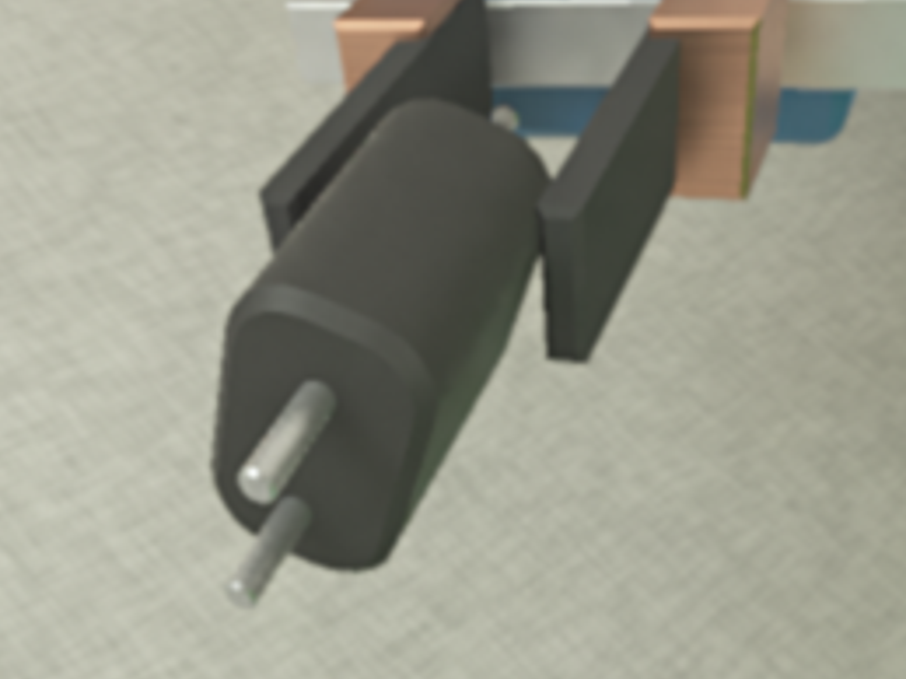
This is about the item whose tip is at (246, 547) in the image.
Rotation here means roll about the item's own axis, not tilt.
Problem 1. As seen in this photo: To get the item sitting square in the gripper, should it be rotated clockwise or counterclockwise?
counterclockwise

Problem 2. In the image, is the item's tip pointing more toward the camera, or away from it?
toward

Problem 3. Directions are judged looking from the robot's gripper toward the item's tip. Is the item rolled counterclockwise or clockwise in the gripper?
counterclockwise

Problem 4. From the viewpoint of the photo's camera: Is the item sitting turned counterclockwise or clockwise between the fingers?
clockwise
